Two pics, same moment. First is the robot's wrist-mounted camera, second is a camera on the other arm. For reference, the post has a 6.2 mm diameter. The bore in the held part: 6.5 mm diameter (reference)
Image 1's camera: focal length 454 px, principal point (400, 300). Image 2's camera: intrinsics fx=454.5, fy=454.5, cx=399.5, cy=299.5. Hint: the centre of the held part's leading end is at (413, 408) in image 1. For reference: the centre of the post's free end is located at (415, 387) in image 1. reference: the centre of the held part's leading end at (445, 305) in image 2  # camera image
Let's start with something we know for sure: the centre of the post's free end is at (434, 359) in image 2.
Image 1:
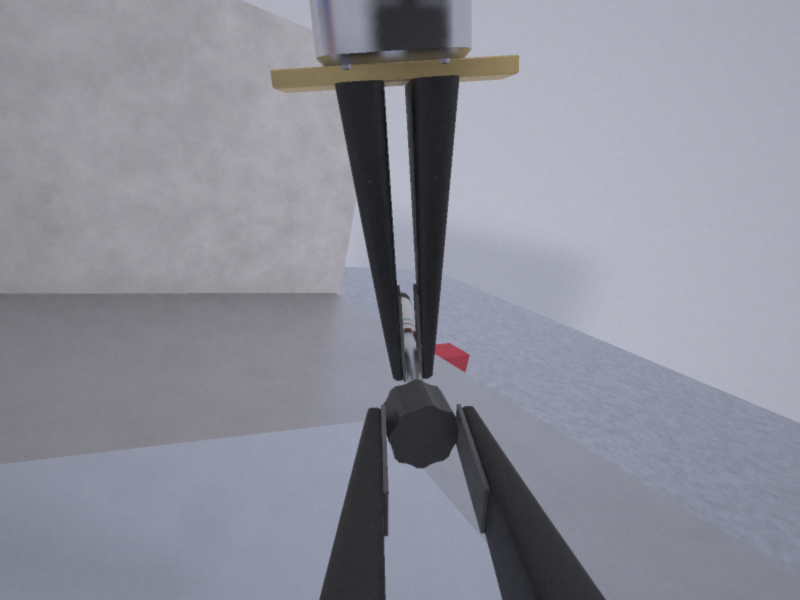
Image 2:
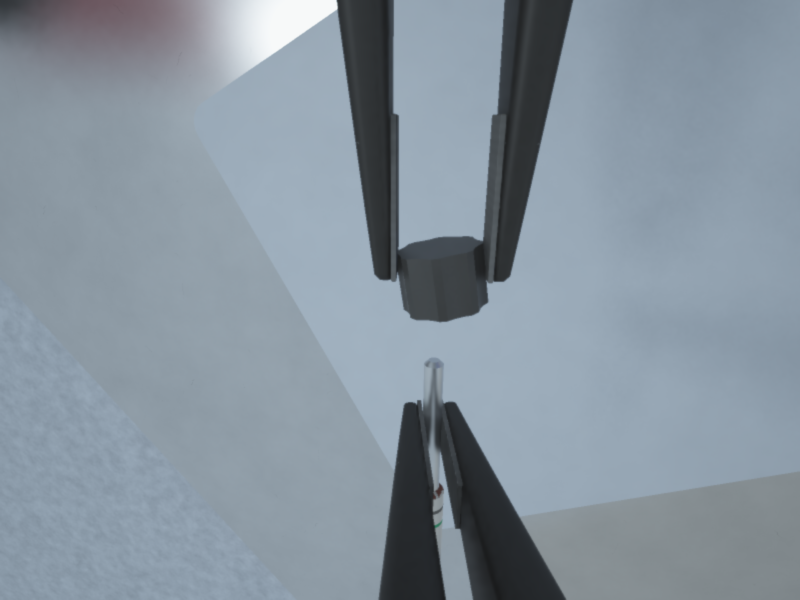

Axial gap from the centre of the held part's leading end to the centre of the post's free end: 18.9 mm
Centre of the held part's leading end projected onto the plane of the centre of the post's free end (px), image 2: (443, 363)
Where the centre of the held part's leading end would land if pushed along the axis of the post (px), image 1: (409, 382)
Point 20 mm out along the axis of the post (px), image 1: (420, 416)
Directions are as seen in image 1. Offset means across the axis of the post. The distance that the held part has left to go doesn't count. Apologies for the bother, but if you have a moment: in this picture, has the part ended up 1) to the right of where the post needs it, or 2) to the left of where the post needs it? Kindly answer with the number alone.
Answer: 2
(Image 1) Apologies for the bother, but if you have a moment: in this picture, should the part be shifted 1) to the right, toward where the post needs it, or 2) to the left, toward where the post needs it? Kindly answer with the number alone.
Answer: 1
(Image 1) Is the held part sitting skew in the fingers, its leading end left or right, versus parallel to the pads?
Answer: Left
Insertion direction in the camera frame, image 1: [-0.05, -0.34, 0.94]
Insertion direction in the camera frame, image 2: [0.00, 0.94, 0.34]
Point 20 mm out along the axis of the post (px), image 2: (436, 299)
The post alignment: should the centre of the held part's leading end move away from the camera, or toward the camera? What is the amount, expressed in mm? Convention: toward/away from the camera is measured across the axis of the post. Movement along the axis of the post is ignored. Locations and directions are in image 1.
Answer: 2.8 mm away
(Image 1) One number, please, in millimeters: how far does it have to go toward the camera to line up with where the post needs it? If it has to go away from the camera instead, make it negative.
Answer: -2.8 mm
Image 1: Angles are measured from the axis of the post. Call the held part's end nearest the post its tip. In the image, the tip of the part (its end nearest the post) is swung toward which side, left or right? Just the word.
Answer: left
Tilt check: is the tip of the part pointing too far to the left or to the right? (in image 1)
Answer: left
